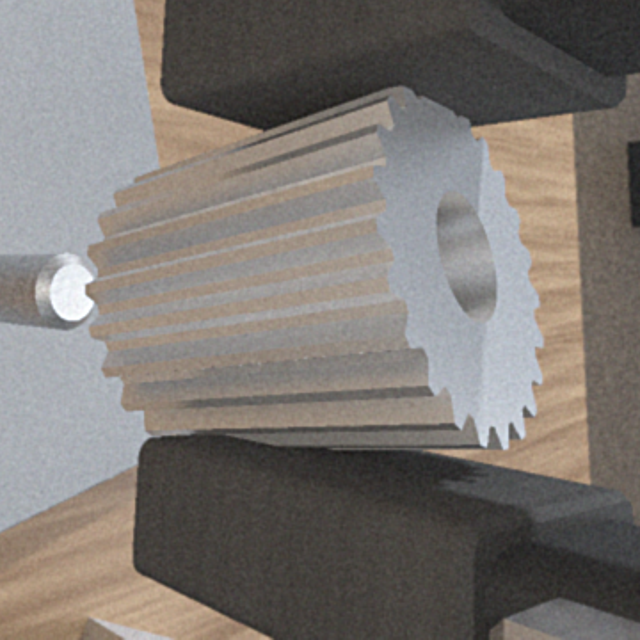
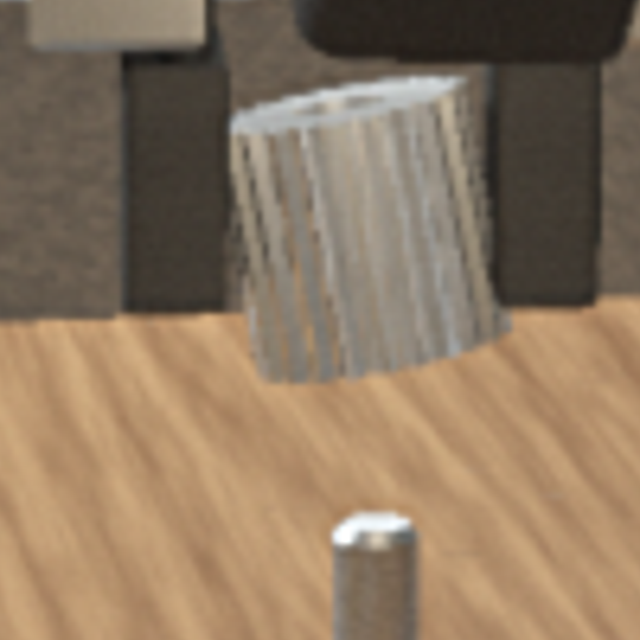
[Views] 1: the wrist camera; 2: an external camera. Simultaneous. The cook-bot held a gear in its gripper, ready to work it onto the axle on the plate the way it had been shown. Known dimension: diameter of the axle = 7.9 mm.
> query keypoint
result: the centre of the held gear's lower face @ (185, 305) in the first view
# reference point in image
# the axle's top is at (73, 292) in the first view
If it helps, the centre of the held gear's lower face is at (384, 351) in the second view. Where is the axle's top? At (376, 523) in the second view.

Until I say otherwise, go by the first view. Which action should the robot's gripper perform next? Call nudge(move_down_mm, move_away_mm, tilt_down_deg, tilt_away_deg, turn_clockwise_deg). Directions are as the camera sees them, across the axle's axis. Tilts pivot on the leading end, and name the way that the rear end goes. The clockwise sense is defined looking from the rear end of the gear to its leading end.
nudge(-0.6, 0.5, 11, -5, 0)
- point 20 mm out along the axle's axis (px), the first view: (221, 300)
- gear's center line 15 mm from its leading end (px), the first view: (349, 276)
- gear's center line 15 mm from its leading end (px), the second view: (354, 191)
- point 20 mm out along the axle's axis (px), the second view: (378, 311)
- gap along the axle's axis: 16 mm
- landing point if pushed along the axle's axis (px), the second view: (383, 524)
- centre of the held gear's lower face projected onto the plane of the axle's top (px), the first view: (69, 297)
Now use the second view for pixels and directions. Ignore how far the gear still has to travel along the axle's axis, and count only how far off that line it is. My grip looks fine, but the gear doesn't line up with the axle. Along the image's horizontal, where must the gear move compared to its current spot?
To the left of it.
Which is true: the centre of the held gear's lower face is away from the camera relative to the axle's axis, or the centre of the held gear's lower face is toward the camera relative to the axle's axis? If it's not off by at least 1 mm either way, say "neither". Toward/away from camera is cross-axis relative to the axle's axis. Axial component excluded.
neither
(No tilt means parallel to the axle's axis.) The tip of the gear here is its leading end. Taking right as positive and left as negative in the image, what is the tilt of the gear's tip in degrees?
11°
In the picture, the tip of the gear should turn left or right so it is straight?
left
